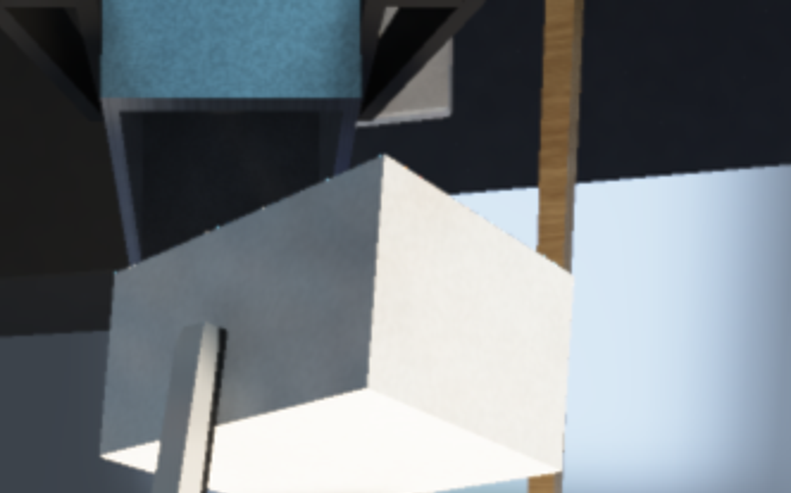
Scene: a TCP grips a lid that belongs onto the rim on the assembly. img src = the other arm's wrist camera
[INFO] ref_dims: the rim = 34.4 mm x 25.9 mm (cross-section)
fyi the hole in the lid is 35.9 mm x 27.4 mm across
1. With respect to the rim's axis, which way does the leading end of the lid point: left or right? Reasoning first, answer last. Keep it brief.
Leading end at [337, 272]
20 mm back along its center line: [323, 453]
If it were straight, that would be at [339, 449]
The difference has a component of 15.1 px left
At about 9.34 px/mm, that's 15.1 / 9.34 = 1.6 mm
Its rear end leans asin(1.6 / 20) = 5° that way, so its leading end points right
Answer: right
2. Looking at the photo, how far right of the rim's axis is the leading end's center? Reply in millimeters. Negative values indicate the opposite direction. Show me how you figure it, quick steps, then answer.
Leading end at [337, 272], rim at [231, 195]
Gap along the axis ≈ 12.0 mm
Pushed straight on, it lands at [335, 169]
Its miss has a component of 104.9 px right
Scale that way ≈ 8.91 px/mm
Offset = 104.9 / 8.91 = 11.8 mm
Answer: 11.8
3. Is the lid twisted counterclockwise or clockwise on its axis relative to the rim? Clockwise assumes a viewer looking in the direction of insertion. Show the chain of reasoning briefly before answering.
Across its leading end, its midline runs from [217, 315] to [488, 218]
Matched to the rim, that would run from [323, 339] to [356, 180]
So it's rolled about 43° clockwise
Answer: clockwise
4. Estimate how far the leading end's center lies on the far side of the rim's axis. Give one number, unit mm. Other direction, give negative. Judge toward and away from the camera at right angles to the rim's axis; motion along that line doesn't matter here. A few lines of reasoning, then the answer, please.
Leading end at [337, 272], rim at [231, 195]
Gap along the axis ≈ 12.0 mm
Pushed straight on, it lands at [335, 169]
Its miss has a component of 23.3 px toward the camera
Scale that way ≈ 5.15 px/mm
Offset = 23.3 / 5.15 = 4.5 mm
Answer: -4.5
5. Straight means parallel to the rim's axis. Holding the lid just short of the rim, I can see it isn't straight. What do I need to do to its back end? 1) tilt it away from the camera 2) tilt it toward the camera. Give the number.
2
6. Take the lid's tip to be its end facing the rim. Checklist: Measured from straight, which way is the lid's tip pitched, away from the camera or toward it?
The tip is pitched 4° toward the camera.
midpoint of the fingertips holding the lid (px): [321, 376]
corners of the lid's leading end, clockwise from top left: [115, 271], [384, 151], [574, 273], [305, 353]
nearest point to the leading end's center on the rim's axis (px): [231, 295]
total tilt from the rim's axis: 6°
